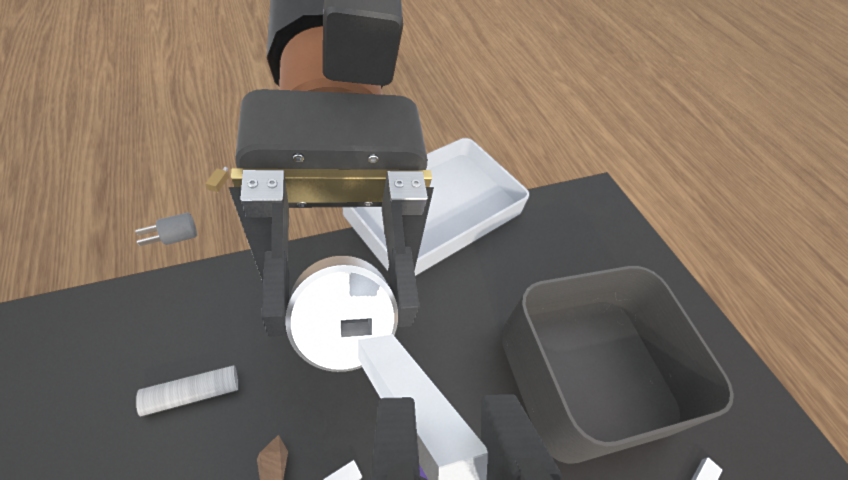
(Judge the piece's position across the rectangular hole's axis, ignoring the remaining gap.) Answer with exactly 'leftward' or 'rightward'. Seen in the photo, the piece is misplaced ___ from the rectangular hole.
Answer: rightward
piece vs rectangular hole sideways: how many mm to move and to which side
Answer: 5 mm, left
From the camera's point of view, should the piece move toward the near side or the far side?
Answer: Toward the far side.
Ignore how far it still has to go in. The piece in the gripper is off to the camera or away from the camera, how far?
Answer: To the camera, 3 mm.
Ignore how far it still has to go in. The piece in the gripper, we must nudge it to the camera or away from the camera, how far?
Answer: Away from the camera, 3 mm.
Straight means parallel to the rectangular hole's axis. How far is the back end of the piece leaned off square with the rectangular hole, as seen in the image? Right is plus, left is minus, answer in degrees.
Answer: 9.6°
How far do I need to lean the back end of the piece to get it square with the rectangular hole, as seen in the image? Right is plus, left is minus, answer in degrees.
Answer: -9.6°
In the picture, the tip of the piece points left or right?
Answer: left
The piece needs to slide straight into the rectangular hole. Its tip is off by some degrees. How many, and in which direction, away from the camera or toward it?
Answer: 6.5 degrees, toward the camera.
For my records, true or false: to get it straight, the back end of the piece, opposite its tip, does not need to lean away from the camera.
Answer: True
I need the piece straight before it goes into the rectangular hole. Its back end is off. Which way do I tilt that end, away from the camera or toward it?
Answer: Toward the camera.
